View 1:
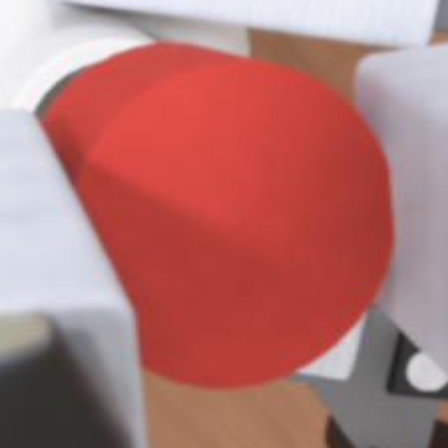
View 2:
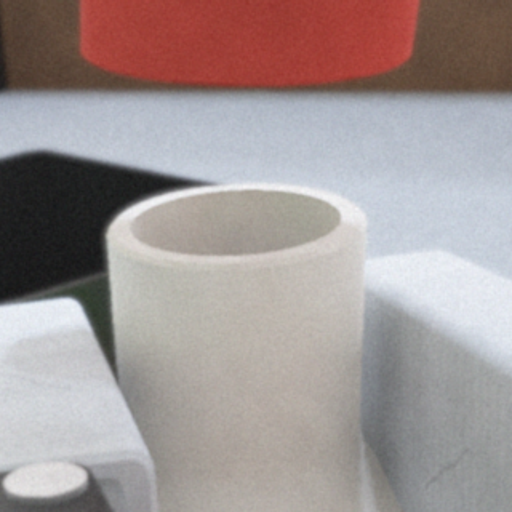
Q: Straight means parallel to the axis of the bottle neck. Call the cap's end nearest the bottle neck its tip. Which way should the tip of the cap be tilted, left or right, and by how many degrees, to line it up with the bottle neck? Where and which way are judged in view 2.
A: Right, 5 degrees
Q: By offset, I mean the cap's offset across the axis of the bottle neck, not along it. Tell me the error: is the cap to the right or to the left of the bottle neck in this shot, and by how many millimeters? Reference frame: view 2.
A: To the right, 1 millimeter
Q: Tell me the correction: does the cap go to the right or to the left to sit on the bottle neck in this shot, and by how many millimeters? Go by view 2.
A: To the left, 1 millimeter
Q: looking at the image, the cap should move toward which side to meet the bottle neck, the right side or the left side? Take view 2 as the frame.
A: the left side
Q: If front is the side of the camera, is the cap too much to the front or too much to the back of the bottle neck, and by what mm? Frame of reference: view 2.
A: Too much to the front, 2 mm.
